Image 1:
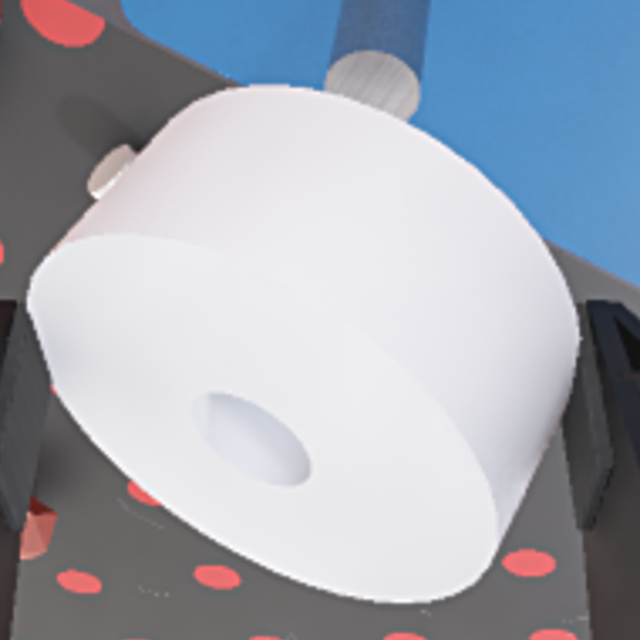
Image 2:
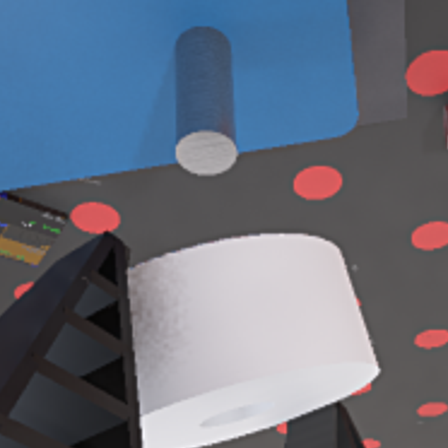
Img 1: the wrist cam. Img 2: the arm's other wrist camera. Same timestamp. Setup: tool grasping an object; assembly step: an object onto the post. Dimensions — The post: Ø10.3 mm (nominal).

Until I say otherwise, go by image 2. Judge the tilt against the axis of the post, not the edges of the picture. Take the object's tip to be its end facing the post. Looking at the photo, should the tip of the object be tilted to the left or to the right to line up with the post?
To the right.
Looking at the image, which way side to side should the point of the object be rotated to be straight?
Right
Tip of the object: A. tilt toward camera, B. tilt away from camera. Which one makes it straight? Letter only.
B
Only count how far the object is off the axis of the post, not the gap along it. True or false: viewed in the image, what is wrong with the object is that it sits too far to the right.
False
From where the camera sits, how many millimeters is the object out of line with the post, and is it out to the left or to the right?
1.1 mm, to the left
